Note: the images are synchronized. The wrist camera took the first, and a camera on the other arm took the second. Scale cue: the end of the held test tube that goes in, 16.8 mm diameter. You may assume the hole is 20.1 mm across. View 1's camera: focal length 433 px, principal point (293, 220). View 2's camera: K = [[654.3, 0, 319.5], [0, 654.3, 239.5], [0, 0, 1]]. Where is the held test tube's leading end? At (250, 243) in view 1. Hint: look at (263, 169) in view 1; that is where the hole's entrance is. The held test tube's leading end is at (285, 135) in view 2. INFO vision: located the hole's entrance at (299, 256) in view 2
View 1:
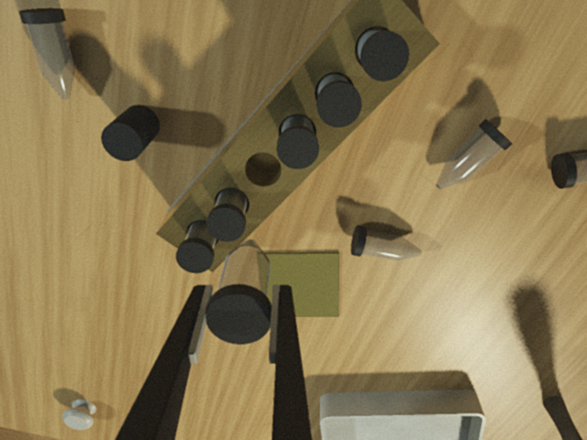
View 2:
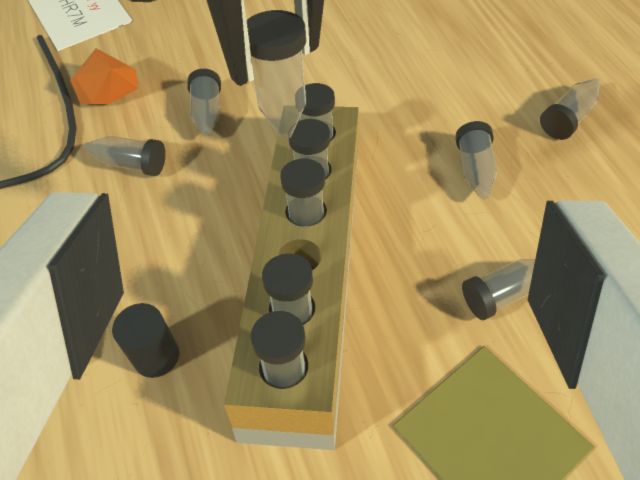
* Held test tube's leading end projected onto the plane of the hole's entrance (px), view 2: (300, 258)
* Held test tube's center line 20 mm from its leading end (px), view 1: (246, 273)
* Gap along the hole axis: 74.0 mm
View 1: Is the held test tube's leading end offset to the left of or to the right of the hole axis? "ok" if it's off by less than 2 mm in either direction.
ok
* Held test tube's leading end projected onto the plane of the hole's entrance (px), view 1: (262, 171)
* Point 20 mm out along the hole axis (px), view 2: (296, 228)
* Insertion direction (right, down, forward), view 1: [0.00, -0.48, 0.88]
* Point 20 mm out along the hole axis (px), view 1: (260, 184)
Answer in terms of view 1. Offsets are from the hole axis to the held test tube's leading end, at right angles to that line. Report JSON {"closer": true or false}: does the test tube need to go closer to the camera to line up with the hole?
{"closer": true}
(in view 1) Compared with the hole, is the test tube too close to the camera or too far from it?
Too far
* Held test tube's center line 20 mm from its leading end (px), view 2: (280, 90)
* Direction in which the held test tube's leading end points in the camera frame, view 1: [0.00, -0.48, 0.88]
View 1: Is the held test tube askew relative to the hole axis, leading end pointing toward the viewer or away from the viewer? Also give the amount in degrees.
0°
